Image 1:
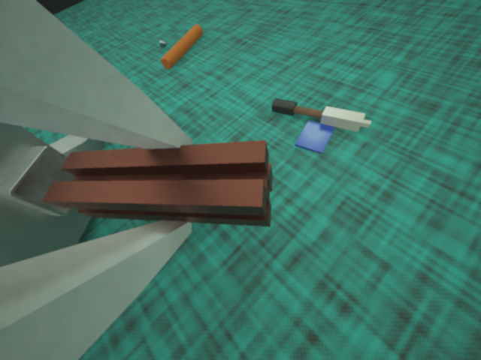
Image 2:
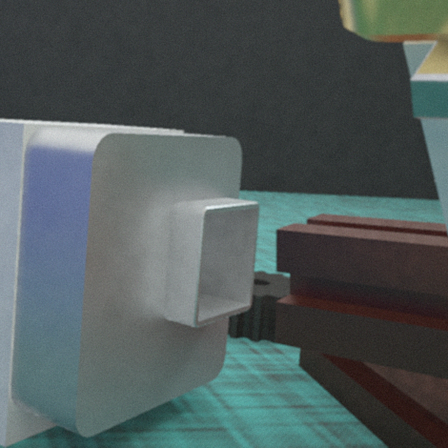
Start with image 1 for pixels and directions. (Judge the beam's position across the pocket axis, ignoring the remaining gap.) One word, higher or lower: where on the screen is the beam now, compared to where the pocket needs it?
lower
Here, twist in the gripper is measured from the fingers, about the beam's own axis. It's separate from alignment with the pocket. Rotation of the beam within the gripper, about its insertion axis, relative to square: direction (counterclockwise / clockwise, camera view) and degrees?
clockwise, 27°
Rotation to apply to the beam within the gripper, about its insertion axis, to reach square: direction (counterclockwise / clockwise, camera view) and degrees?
counterclockwise, 27°
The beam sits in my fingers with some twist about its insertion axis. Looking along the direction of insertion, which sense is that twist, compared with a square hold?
Clockwise
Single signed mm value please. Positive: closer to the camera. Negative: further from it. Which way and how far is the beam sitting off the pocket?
2.1
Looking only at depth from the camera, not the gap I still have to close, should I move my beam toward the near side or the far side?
Toward the far side.
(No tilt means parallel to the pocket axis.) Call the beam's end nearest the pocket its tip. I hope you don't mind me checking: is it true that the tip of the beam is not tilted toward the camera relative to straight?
Yes
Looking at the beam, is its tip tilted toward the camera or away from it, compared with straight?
away
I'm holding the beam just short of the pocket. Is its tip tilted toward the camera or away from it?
Away from the camera.
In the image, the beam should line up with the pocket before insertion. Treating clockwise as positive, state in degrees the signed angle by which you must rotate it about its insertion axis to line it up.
+4°
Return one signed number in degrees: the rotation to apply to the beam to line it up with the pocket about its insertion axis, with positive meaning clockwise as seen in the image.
4
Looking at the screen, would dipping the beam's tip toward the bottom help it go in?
No
